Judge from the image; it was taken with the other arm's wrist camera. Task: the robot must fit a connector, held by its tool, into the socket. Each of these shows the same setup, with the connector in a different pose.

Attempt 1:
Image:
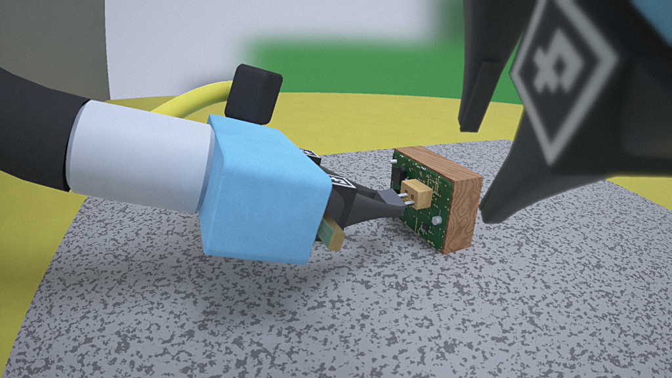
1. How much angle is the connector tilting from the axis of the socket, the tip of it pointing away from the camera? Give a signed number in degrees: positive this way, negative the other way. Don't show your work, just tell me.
+9
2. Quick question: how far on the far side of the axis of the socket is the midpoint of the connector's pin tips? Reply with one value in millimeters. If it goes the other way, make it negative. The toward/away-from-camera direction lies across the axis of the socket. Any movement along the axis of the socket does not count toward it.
-6
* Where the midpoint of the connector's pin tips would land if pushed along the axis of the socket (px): (413, 198)

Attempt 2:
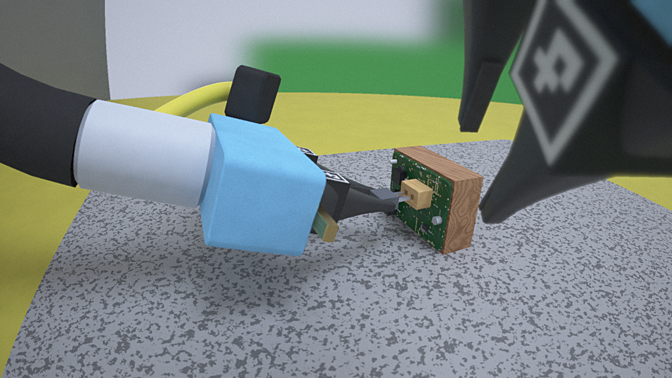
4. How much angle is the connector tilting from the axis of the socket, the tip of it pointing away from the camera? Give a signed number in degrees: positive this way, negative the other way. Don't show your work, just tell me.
0
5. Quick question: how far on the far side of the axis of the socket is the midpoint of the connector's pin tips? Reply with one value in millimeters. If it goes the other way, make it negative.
0
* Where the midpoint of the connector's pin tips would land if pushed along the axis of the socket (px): (408, 195)

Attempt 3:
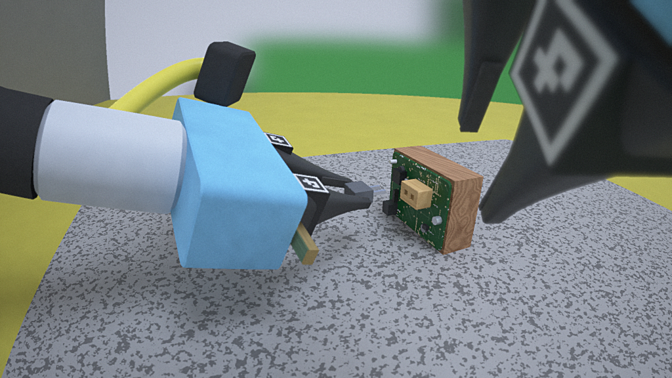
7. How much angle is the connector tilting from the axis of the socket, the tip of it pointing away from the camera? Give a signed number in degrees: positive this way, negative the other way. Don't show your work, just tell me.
0
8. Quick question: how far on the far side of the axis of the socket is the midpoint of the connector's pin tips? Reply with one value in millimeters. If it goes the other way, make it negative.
+1
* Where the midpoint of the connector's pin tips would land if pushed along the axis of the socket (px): (406, 185)

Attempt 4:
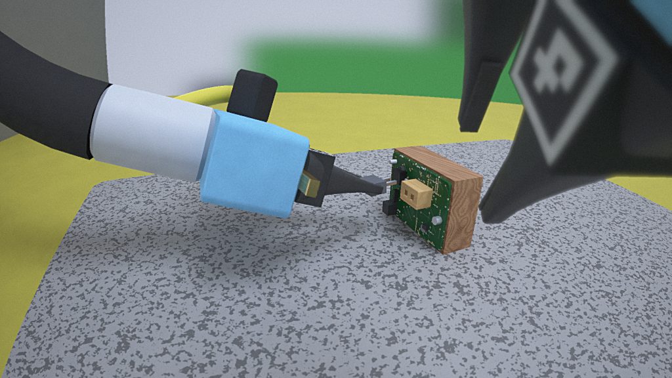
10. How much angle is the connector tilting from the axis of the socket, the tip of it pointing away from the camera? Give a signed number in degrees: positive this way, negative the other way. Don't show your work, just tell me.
+3
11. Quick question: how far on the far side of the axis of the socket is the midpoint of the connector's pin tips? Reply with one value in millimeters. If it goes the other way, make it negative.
+18
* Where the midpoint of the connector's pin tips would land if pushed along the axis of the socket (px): (393, 180)

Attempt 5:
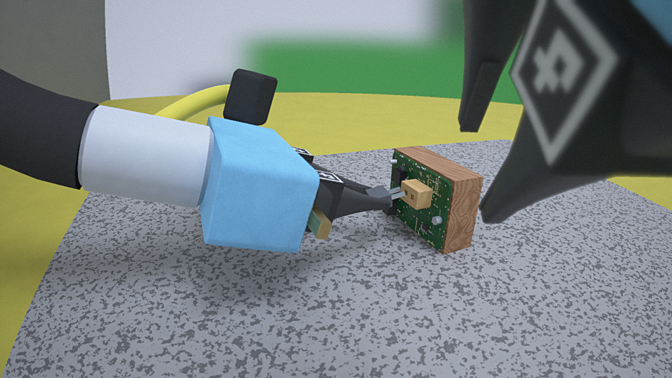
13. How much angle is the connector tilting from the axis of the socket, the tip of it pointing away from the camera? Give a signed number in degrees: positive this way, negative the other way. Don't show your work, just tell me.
-14
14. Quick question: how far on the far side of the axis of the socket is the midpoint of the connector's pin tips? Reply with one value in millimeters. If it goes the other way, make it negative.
+3
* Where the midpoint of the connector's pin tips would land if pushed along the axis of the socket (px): (405, 190)

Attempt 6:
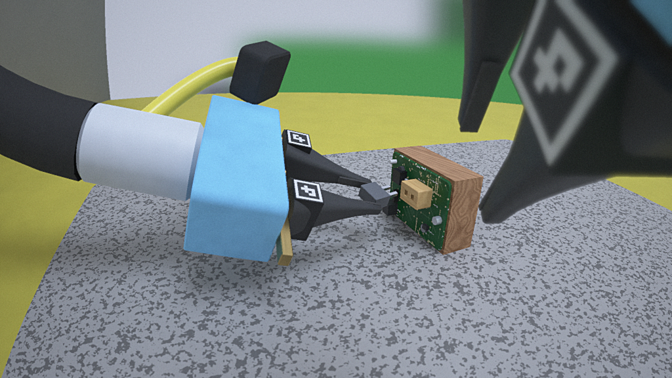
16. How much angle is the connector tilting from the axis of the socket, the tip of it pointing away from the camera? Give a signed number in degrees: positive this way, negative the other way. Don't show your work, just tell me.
+13
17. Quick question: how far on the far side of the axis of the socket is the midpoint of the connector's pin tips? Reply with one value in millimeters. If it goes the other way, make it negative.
+9
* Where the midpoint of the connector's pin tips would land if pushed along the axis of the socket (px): (400, 189)

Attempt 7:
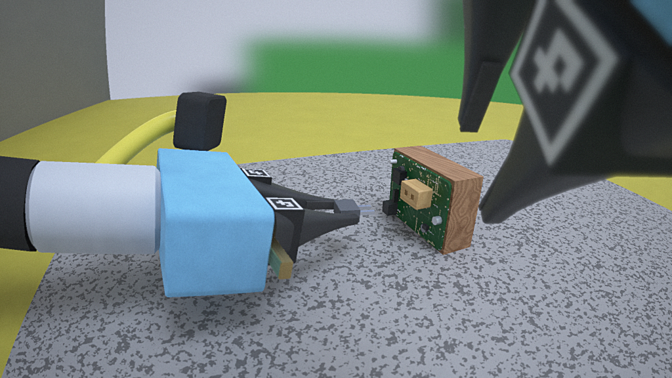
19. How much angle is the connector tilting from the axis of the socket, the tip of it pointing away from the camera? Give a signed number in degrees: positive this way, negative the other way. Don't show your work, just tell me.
-7
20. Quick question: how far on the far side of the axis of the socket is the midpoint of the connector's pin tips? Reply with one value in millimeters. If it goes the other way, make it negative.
+2
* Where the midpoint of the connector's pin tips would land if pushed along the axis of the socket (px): (408, 203)
